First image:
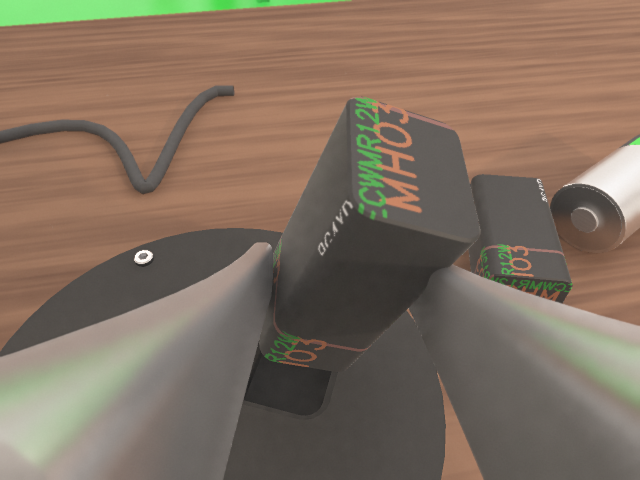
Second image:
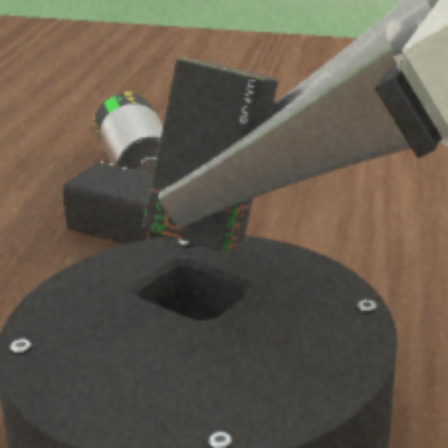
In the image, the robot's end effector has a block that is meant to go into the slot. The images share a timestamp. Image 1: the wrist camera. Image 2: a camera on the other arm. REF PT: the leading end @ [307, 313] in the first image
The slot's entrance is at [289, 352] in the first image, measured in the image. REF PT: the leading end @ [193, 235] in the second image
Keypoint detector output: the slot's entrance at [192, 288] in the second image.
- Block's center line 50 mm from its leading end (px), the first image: [391, 191]
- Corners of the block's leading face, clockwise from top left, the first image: [269, 258], [347, 275], [349, 373], [259, 358]
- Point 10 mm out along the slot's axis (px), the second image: [191, 263]
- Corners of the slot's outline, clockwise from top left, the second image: [131, 290], [180, 258], [252, 285], [206, 320]
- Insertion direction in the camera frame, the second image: [-0.04, 0.89, 0.46]
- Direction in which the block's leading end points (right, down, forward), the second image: [-0.22, 0.96, 0.16]
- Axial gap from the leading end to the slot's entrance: 17.7 mm
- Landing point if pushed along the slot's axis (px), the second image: [195, 279]
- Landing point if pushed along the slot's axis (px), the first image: [308, 348]
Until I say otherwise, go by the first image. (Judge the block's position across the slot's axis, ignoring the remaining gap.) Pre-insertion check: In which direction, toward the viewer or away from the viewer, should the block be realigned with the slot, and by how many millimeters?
Toward the viewer, 1.0 mm
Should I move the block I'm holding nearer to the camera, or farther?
I should move it nearer.
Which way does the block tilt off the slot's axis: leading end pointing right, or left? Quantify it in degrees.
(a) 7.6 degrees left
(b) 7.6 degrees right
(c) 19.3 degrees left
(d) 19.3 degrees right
c
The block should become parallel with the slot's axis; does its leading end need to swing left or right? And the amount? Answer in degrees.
Right, 19.3 degrees
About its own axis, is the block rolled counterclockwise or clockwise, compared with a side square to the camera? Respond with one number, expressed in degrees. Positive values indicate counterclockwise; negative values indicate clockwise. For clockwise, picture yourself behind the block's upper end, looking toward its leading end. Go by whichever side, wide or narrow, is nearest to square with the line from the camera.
+28.2
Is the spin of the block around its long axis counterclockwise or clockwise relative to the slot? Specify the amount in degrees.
Counterclockwise, 15.3 degrees
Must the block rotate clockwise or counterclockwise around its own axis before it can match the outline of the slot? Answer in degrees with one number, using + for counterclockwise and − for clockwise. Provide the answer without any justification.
-15.3
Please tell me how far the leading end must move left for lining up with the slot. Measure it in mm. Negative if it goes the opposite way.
+5.7
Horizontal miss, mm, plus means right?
5.7 mm
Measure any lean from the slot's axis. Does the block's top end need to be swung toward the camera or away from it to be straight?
The top end needs to be swung away from the camera.
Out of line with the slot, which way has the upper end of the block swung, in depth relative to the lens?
Toward the lens
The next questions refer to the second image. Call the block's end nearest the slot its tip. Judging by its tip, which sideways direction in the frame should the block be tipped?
Right
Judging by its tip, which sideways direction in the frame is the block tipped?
Left
